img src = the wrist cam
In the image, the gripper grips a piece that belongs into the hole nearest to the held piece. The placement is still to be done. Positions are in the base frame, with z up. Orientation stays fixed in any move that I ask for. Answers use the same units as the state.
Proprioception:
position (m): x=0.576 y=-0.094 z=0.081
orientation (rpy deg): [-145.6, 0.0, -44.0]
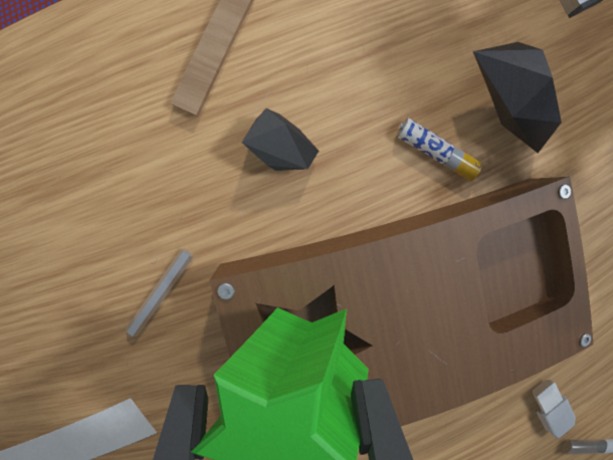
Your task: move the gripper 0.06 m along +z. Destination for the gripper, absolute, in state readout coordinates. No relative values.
x=0.576 y=-0.094 z=0.141
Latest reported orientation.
[-145.6, 0.0, -44.0]
